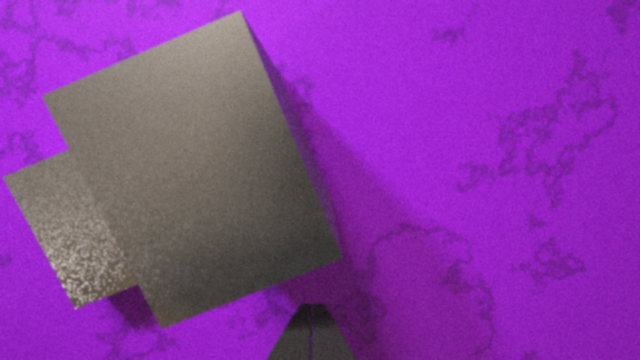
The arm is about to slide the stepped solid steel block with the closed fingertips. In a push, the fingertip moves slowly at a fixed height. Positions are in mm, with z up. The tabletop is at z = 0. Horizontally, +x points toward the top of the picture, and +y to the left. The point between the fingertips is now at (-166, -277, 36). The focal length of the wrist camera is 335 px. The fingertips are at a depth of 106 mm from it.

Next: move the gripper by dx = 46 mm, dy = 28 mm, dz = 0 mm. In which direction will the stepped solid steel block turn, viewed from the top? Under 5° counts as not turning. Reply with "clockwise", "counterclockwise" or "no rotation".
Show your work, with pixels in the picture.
The push goes from (312, 324) to (215, 180).
In the picture, it goes mostly up.
The center of mass is at (203, 178). Projected to the push's height, it's at (193, 182).
The push's line passes right of the center of mass.
Pushing up, right of the center of mass, turns it counterclockwise.
Answer: counterclockwise
